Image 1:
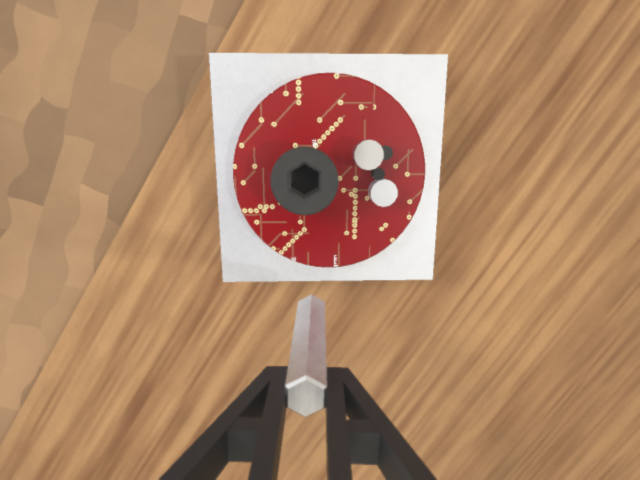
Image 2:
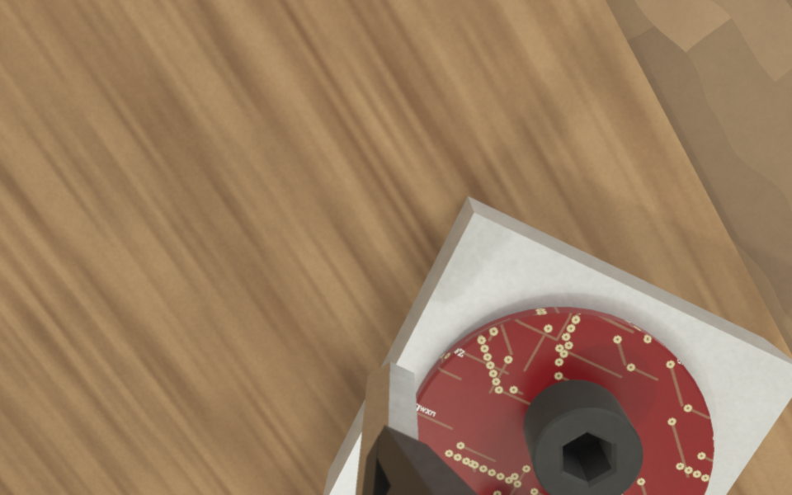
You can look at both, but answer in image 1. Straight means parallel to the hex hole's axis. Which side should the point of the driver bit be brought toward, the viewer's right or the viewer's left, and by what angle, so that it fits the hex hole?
The viewer's left, 2.1°

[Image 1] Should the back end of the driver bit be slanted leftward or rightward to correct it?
It should be slanted rightward.

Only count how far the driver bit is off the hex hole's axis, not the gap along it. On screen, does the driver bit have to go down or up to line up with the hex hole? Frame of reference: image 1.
Up

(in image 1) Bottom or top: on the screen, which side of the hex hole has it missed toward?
bottom

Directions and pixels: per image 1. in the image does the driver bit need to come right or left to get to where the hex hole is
left

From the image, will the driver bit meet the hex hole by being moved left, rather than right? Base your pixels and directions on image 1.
Yes
